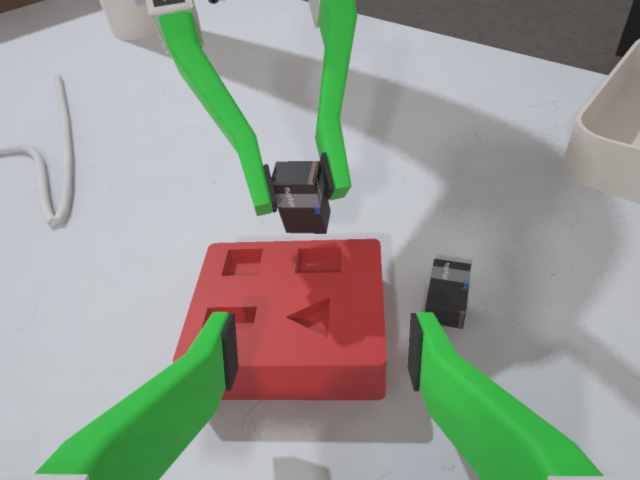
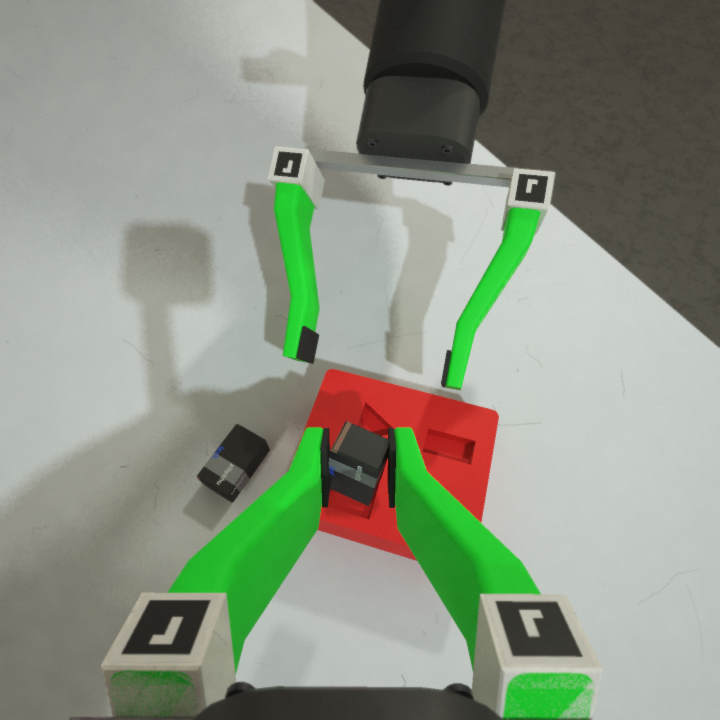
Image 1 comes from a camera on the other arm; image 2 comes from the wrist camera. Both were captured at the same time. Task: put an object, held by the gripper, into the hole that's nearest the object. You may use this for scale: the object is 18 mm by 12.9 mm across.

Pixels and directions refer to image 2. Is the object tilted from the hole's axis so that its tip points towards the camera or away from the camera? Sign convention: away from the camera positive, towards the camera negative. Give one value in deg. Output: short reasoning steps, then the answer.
Tip at [353, 482]
30 mm back along its center line: [361, 446]
If it were straight, that would be at [351, 457]
The difference has a component of 9.5 px away from the camera
At about 2.83 px/mm, that's 9.5 / 2.83 = 3.4 mm
Its rear end leans asin(3.4 / 30) = 7° that way, so its tip points towards the camera
Final answer: -7
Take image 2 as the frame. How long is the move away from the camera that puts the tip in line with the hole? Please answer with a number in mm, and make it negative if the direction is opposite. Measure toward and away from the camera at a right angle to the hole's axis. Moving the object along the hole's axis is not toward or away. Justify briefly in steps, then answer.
Image 2: tip at [353, 482], hole at [350, 493]
Image 1: tip at [309, 223], hole at [318, 260]
Let g be the gap along the axis, d the offset away from image 2's camera, and s the offset to the right in image 2
s ≈ 1.7 mm
In image 2 it looks 3.9 mm out along the axis: 0.26 g + 0.96 d - 0.01 s = 3.9
In image 1 it looks 16.7 mm out along the axis: 0.7 g - 0.69 d - 0.17 s = 16.7
Solving: g = 22.3 mm, d = -2.0 mm
Final answer: 2.0
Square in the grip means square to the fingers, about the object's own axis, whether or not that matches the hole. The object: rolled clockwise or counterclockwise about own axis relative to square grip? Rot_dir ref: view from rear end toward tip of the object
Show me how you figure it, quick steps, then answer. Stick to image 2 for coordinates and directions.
Across its tip, its midline runs from [334, 474] to [373, 491]
Square in the fingers, that would run from [332, 481] to [374, 483]
So it's rolled about 23° clockwise
Final answer: clockwise
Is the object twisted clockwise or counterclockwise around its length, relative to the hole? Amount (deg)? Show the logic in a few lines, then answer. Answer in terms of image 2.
Across its tip, its midline runs from [334, 474] to [373, 491]
Matched to the hole, that would run from [333, 476] to [374, 489]
So it's rolled about 7° clockwise
Final answer: clockwise, 7°
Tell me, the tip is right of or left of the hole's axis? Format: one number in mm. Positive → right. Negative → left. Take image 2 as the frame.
1.7
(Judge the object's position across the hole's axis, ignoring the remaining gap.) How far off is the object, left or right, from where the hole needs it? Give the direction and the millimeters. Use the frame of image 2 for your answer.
1.7 mm right
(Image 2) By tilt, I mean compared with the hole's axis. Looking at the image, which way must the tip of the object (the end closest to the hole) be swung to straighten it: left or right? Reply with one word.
right
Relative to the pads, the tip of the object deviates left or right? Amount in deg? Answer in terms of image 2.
left, 6°
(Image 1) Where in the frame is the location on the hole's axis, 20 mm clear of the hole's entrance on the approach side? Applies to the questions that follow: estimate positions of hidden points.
[314, 228]
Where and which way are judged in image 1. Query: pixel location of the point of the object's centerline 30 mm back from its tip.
[295, 174]
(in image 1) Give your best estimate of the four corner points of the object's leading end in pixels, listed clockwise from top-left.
[293, 213], [329, 213], [325, 233], [288, 232]
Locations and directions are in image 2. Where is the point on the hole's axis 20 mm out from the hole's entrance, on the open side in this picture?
[349, 480]
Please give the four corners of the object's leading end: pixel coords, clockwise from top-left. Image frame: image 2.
[340, 462], [378, 479], [367, 504], [328, 486]
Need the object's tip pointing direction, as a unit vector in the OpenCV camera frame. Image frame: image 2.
[-0.10, 0.61, 0.79]
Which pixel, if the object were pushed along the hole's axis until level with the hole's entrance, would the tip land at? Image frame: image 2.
[355, 498]
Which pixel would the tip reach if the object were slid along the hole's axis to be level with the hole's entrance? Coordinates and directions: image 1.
[313, 258]
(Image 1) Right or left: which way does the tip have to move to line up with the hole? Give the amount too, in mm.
right, 2.1 mm
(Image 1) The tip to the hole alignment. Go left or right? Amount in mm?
right, 2.1 mm
